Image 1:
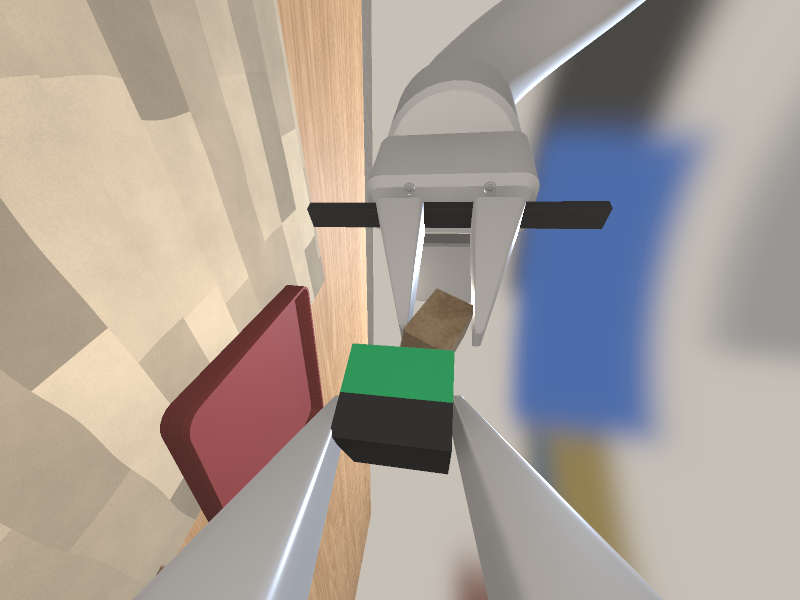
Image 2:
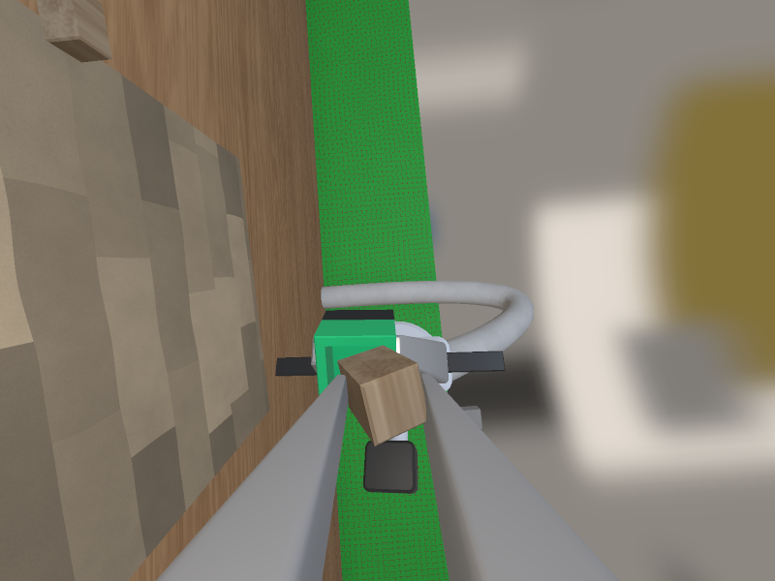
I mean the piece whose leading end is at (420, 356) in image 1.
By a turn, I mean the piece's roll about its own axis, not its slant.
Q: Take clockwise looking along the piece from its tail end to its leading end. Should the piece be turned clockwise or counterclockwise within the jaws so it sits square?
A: Clockwise

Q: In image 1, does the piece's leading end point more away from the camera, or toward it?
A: Toward

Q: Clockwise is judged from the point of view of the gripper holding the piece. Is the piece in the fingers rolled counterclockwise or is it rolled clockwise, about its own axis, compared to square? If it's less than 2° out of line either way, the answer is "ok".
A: Counterclockwise

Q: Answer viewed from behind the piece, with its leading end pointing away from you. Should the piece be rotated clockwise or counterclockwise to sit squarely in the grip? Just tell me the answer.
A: Clockwise

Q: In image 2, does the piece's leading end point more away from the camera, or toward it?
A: Away
